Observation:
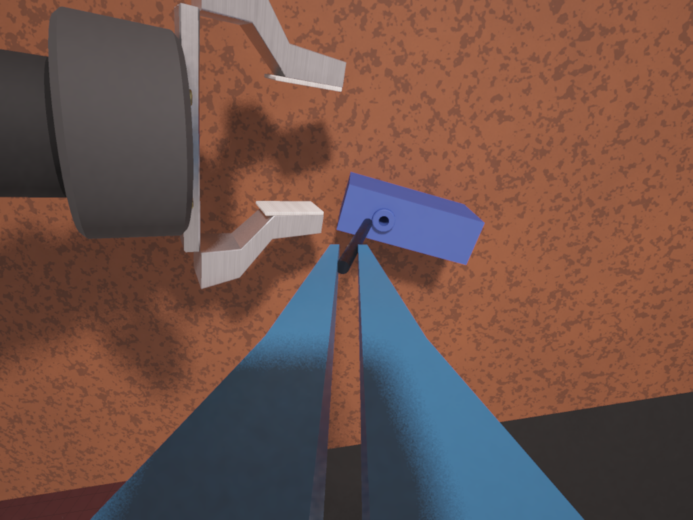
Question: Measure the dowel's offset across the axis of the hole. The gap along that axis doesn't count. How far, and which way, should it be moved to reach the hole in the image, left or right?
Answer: 7.4 mm right
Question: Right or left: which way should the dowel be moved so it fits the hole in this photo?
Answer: right
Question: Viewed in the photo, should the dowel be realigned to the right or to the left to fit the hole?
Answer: Right
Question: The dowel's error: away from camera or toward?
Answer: Toward the camera.
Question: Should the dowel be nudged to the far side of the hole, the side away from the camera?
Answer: Yes
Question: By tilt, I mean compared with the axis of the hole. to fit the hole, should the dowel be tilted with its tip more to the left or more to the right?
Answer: left
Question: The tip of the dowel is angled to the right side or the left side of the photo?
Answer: It is angled to the right side.
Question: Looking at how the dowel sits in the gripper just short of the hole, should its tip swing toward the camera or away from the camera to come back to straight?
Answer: Its tip should swing 4° toward the camera.
